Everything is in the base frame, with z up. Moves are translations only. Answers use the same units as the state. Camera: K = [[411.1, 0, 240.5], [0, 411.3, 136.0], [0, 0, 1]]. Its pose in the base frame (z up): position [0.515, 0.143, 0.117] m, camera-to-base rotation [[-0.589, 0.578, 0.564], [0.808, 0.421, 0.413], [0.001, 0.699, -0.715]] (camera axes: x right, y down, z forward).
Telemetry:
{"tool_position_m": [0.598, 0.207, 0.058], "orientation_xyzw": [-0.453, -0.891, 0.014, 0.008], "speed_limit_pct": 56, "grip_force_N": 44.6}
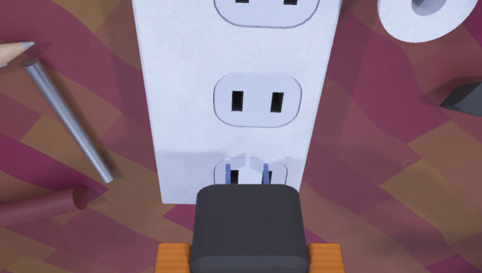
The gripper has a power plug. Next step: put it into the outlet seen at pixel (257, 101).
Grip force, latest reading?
44.6 N
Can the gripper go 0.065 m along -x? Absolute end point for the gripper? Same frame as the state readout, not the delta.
[0.533, 0.207, 0.058]
